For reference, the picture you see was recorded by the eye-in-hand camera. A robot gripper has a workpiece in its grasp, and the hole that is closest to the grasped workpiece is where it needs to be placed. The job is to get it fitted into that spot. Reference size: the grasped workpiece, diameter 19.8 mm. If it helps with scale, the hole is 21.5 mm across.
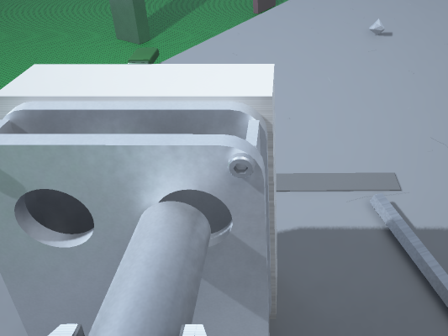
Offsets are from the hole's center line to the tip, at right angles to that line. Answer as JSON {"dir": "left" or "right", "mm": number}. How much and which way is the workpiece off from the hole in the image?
{"dir": "left", "mm": 4}
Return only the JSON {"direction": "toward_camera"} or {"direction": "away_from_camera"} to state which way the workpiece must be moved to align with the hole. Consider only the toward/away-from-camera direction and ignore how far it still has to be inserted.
{"direction": "toward_camera"}
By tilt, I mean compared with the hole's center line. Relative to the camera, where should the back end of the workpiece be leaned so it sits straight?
Away from the camera
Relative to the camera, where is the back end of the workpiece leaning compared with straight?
Toward the camera
